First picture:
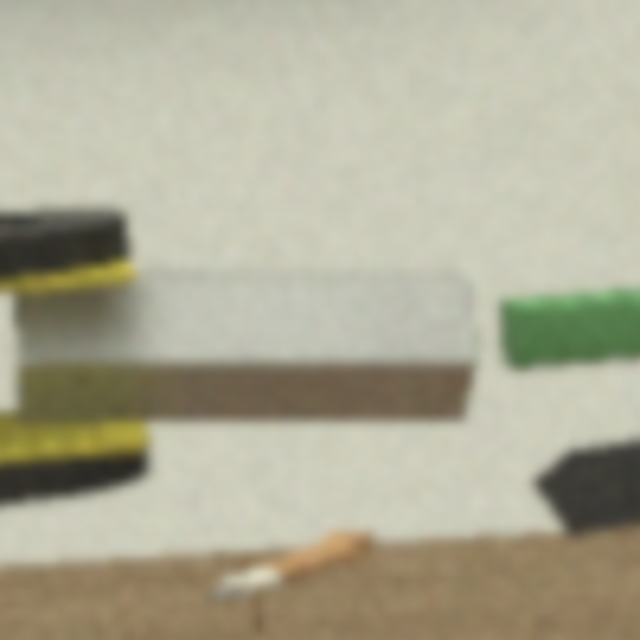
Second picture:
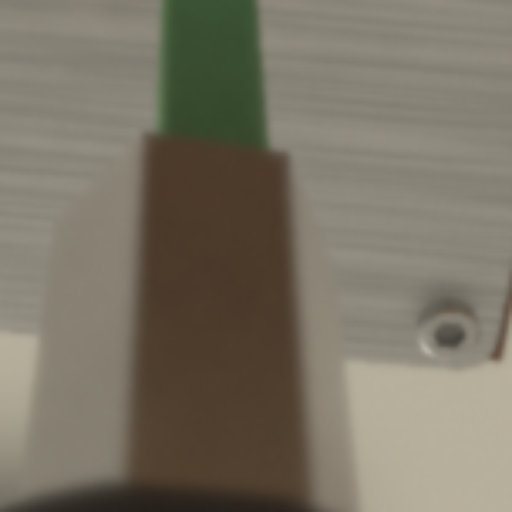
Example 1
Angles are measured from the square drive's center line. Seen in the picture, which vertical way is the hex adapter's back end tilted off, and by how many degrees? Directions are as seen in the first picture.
Up, 5°

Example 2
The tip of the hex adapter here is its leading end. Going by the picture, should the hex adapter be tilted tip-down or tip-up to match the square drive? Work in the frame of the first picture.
tip-up

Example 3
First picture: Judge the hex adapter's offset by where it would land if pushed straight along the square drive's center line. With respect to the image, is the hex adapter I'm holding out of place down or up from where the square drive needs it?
down

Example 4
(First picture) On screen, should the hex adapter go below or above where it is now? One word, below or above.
above

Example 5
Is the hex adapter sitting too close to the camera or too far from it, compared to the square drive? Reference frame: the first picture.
Too close

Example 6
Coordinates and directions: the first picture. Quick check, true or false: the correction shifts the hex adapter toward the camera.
False

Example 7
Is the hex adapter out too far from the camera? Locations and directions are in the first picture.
No
